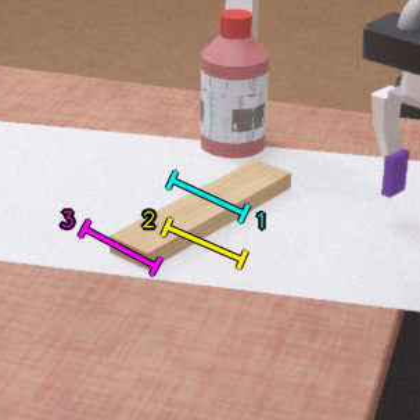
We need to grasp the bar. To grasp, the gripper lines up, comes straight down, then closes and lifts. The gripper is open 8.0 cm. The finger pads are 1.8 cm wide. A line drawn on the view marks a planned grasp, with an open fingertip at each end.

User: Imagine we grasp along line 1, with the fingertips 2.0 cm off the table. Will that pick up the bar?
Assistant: No
